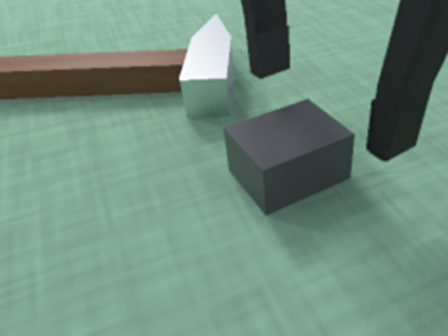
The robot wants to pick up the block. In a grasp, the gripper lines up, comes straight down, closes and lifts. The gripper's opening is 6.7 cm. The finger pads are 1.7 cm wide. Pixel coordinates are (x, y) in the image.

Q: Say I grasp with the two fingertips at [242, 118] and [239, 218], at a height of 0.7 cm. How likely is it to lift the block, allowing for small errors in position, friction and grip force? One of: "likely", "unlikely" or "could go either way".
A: unlikely
